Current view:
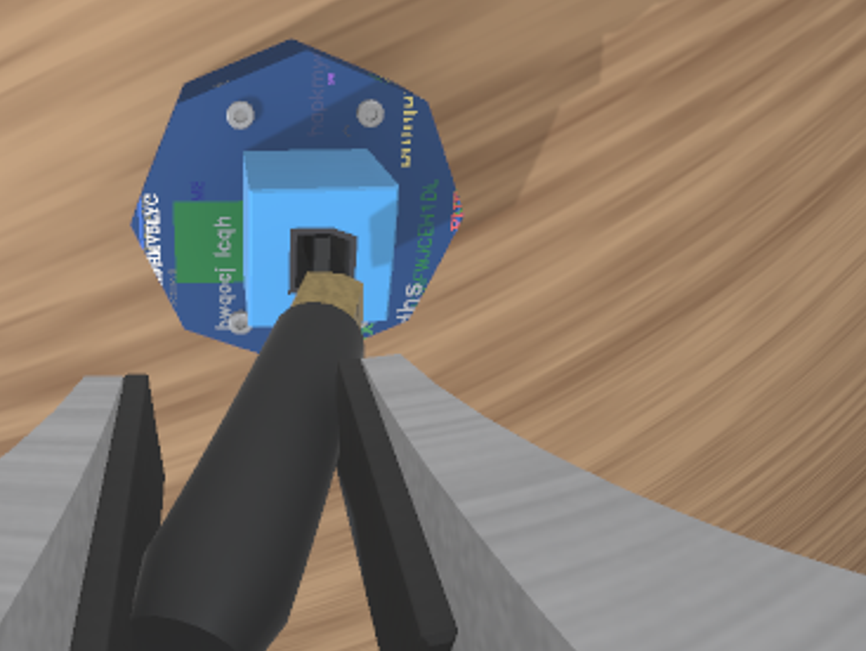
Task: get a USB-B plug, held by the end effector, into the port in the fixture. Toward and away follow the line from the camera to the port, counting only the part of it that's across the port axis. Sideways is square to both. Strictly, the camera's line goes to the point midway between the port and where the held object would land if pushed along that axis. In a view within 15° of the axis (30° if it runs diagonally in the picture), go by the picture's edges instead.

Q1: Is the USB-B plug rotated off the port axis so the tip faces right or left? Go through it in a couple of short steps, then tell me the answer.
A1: Tip at (335, 299)
50 mm back along its center line: (203, 615)
If it were straight, that would be at (453, 629)
The difference has a component of 227.9 px left
At about 14.96 px/mm, that's 227.9 / 14.96 = 15.2 mm
Its back end leans asin(15.2 / 50) = 18° that way, so its tip points right
=> Right
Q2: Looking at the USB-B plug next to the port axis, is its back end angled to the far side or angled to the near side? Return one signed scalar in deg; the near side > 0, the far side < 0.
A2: 8
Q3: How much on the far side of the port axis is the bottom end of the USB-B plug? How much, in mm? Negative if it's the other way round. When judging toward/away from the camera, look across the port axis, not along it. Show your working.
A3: Tip at (335, 299), port at (323, 260)
Gap along the axis ≈ 7.5 mm
Pushed straight in, it lands at (326, 274)
Its miss has a component of 14.1 px to the far side
Scale that way ≈ 6.23 px/mm
Offset = 14.1 / 6.23 = 2.3 mm
=> 2.3
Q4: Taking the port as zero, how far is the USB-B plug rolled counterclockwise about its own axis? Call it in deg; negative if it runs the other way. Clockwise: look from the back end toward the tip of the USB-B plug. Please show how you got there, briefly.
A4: Across its tip, its midline runs from (308, 298) to (363, 301)
Matched to the port, that would run from (308, 296) to (363, 302)
So it's rolled about 3° counterclockwise
=> 3
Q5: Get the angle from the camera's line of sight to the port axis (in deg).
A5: 27 deg
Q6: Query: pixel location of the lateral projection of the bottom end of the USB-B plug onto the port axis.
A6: (332, 285)
